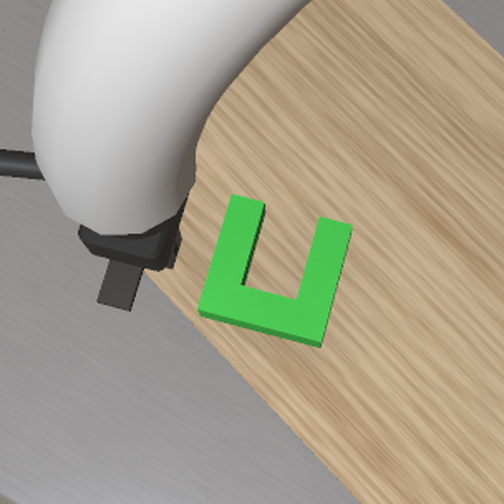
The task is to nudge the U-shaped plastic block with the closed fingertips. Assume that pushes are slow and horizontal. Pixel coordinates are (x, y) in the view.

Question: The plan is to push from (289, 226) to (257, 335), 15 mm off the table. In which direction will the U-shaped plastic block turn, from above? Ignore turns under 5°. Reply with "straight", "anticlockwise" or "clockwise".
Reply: straight
